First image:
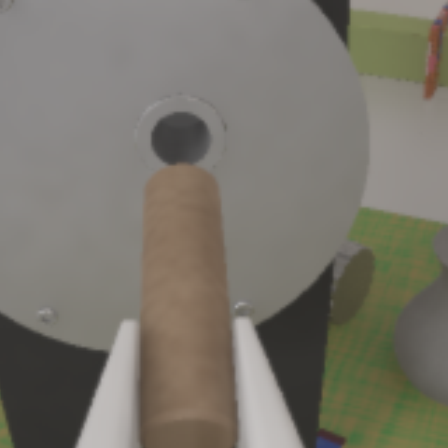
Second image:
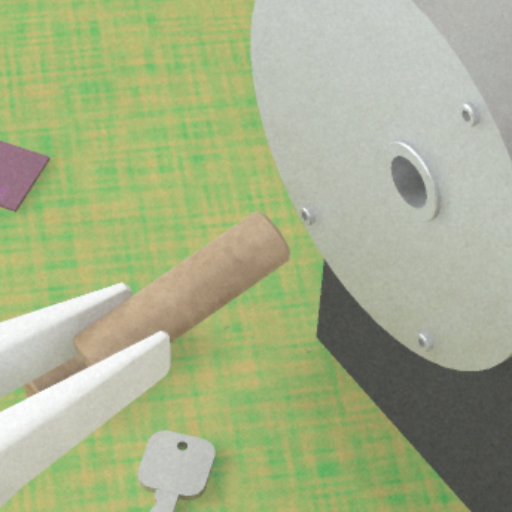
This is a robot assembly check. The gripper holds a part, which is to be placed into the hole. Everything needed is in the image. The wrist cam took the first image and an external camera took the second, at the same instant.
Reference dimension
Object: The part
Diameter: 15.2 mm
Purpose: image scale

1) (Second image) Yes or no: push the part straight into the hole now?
No. Swing the part's back end 7 deg toward the top of the picture and 10 deg to the near side, pivoting on its tip. Shift the part 4.3 mm toward the bottom of the picture and 7.1 mm to the far side. Then slide it straight in.
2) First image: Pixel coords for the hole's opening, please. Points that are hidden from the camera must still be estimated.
[181, 139]
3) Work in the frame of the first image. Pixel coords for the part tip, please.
[181, 191]
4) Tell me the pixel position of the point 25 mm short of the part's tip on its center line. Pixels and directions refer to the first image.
[184, 281]
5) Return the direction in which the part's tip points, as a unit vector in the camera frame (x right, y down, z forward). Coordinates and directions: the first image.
[-0.03, -0.72, 0.69]
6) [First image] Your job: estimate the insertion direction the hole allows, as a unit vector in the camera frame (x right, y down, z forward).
[-0.02, -0.56, 0.83]
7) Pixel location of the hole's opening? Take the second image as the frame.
[408, 182]
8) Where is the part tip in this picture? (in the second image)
[274, 234]
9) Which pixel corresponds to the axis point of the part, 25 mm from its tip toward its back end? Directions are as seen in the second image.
[195, 289]
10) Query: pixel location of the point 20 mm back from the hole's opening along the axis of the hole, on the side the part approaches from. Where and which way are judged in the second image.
[349, 213]
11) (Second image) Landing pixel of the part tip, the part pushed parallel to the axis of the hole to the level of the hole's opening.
[412, 162]
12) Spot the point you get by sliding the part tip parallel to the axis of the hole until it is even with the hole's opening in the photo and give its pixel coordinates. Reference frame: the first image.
[180, 109]
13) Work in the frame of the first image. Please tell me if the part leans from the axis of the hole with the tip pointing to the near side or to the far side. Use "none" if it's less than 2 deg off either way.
near side
